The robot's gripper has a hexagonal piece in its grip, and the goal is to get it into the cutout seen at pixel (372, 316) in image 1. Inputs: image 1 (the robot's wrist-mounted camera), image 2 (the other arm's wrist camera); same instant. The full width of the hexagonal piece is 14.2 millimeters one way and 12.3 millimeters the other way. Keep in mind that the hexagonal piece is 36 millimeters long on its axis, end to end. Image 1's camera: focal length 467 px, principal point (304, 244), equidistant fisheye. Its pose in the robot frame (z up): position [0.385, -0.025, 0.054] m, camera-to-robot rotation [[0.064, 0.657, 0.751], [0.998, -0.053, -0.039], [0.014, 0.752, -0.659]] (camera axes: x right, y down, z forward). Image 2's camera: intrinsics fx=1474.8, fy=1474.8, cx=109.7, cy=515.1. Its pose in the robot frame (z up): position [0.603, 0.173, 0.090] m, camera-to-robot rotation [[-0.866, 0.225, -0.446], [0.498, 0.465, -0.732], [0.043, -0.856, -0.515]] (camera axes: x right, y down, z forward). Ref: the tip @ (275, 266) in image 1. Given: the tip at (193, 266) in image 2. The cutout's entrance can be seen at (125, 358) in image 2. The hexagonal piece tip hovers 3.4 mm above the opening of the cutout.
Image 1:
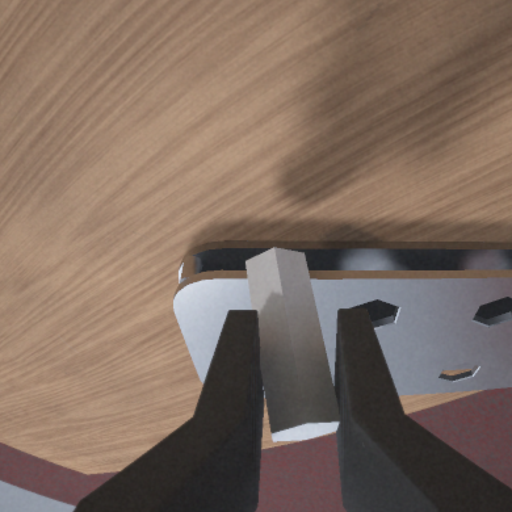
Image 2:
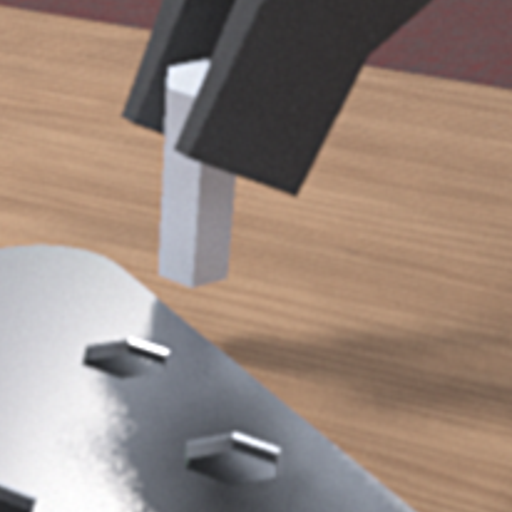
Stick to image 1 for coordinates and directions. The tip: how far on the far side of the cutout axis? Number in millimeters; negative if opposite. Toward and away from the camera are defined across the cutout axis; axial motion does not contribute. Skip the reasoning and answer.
-27.5
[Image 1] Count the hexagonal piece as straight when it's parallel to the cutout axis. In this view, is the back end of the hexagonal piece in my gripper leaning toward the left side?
No
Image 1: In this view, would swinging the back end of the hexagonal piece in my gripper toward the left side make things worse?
No
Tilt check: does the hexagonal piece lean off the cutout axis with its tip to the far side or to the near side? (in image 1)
near side
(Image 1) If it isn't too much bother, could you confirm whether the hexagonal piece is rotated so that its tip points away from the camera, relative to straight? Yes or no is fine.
No
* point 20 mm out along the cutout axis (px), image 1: (380, 385)
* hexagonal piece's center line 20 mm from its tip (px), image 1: (291, 352)
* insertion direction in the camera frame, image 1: [-0.01, -0.75, 0.66]
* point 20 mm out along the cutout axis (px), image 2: (131, 240)
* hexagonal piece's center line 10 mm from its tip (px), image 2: (196, 217)
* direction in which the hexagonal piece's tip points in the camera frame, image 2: [-0.02, 0.74, 0.67]
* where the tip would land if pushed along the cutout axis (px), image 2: (192, 283)
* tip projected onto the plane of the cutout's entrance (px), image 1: (276, 254)
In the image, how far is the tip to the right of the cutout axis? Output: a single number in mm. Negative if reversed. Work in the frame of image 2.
10.6
